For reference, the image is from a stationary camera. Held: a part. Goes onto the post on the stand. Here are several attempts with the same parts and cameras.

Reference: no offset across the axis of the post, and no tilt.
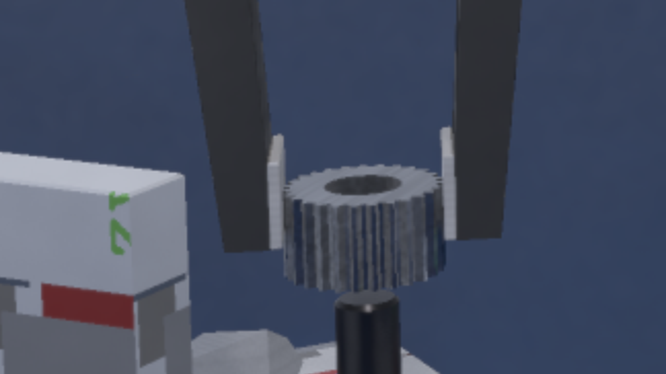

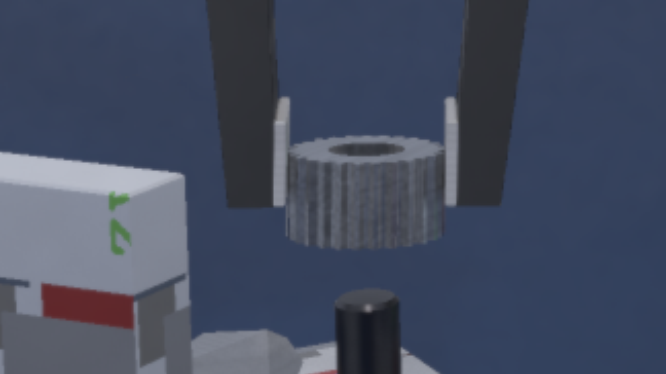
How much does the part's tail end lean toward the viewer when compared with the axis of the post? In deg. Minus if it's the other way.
-3.7

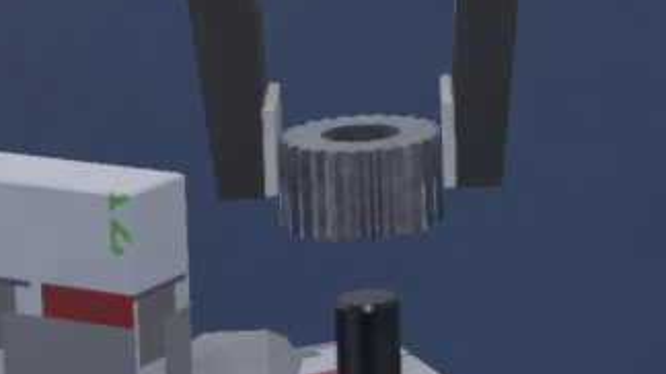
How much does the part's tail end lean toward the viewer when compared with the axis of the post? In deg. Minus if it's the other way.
-0.8

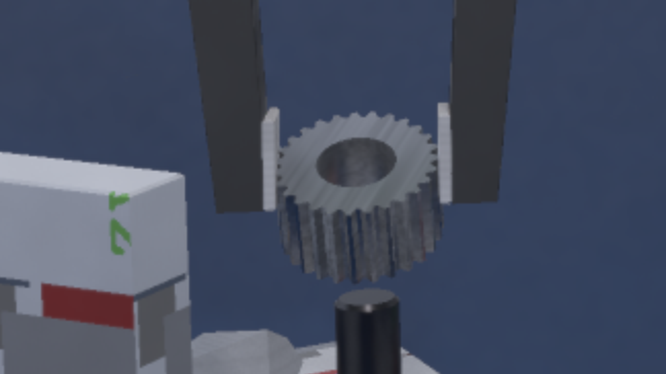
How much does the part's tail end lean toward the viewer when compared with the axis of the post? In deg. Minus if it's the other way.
+23.7
